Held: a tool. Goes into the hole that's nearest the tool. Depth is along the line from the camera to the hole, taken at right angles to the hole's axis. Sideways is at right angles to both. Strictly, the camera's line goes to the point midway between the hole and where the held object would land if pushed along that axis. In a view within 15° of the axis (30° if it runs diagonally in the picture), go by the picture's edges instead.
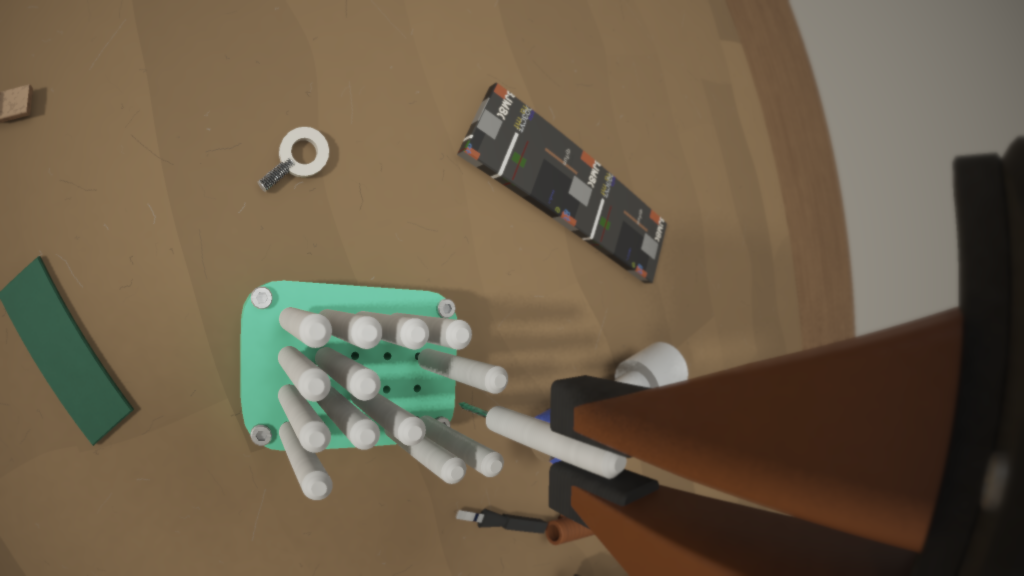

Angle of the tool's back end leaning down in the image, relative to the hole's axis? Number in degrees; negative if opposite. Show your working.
Tip at (458, 403)
50 mm back along its center line: (575, 448)
If it were straight, that would be at (575, 450)
The difference has a component of 2.1 px up in the image
At about 4.79 px/mm, that's 2.1 / 4.79 = 0.4 mm
Its back end leans asin(0.4 / 50) = 0° that way
Final answer: 0
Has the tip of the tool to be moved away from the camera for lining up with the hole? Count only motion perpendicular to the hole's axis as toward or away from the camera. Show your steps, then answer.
Tip at (458, 403), hole at (417, 388)
Gap along the axis ≈ 23.7 mm
Pushed straight in, it lands at (425, 388)
Its miss has a component of 7.6 px away from the camera
Scale that way ≈ 2.66 px/mm
Offset = 7.6 / 2.66 = 2.9 mm
Final answer: No
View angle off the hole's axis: 26°
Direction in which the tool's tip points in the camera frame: [-0.57, 0.02, 0.82]
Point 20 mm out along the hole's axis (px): (443, 400)
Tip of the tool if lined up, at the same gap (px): (449, 403)
